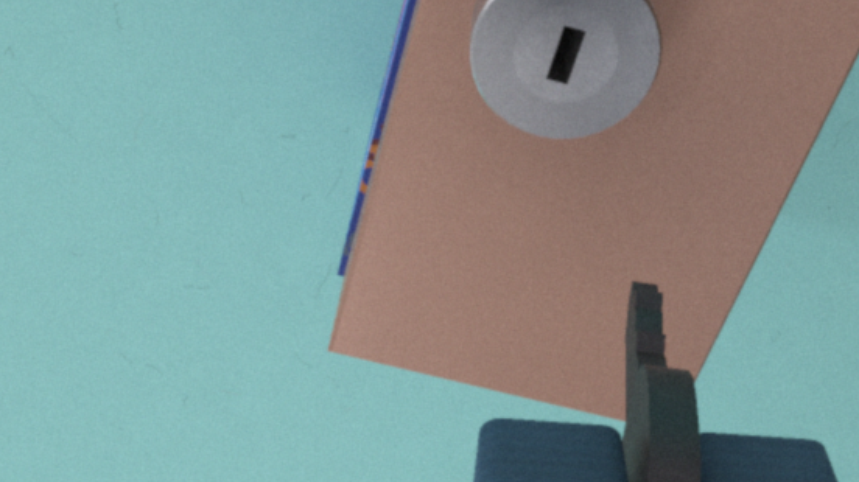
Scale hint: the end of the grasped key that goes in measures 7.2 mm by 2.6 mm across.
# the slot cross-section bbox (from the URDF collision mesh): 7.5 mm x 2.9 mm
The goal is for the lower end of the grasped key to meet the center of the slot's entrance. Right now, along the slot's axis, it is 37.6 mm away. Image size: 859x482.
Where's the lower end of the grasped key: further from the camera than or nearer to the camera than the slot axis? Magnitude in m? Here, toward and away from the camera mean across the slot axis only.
0.011 m further

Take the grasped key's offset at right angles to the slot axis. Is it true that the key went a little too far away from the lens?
Yes

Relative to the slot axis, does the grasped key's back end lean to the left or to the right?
left

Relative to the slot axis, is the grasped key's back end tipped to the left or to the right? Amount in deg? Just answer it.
5° left

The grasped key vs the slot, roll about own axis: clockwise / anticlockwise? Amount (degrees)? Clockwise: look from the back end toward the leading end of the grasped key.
11° anticlockwise

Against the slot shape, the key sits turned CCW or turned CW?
CCW

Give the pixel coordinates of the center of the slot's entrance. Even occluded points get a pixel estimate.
[565, 55]

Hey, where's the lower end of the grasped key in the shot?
[643, 291]

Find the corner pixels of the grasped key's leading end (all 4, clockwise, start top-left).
[632, 281], [657, 284], [654, 301], [628, 298]

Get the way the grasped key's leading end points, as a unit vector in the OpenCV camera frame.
[0.14, -0.51, 0.85]

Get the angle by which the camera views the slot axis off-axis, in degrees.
22

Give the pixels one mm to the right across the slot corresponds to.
8.0

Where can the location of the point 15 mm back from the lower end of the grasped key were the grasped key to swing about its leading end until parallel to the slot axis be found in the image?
[662, 386]

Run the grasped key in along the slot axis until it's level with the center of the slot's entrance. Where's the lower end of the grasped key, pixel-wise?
[609, 128]

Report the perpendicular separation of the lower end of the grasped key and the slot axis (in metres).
0.012
